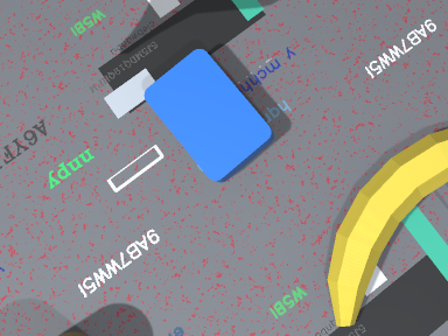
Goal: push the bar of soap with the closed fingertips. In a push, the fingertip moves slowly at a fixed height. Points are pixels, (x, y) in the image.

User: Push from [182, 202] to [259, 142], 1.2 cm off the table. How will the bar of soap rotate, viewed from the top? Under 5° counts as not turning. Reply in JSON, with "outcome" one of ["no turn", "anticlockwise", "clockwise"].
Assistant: {"outcome": "anticlockwise"}
